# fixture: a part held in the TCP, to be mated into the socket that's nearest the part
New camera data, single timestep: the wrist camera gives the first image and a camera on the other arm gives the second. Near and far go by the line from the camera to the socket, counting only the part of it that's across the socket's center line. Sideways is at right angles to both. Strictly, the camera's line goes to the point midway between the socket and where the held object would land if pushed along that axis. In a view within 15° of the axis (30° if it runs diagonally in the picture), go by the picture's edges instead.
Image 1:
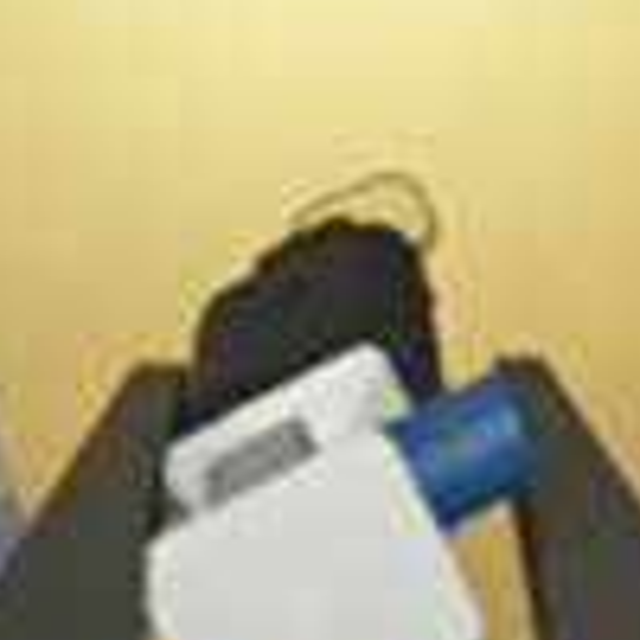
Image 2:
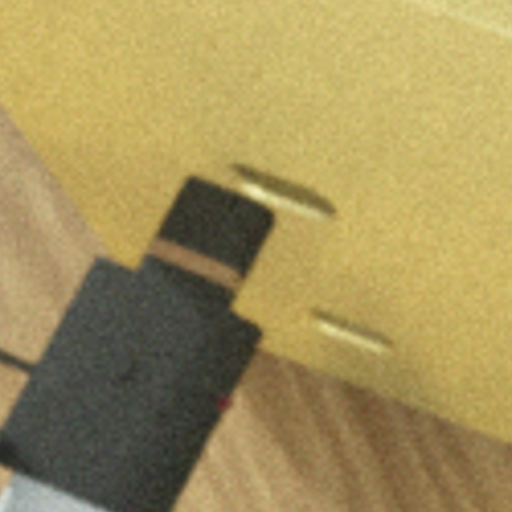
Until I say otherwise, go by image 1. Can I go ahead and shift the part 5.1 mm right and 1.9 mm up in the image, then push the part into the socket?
No. Swing the part's back end 6 degrees up in the image, pivoting on its leading end. Turn it 3 degrees clockwise, as seen from its back end. Then make that move, and guide it straight in.
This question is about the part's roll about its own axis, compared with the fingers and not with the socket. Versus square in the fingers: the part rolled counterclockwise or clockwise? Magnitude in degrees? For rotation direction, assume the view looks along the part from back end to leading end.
Counterclockwise, 27 degrees
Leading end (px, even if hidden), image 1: (312, 261)
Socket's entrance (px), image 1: (363, 236)
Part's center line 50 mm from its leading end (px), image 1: (308, 484)
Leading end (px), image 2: (233, 196)
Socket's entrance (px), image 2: (283, 193)
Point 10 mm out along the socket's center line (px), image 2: (246, 261)
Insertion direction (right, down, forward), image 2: [0.36, -0.85, 0.39]
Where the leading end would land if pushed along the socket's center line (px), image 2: (243, 177)
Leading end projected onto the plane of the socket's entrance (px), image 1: (313, 255)
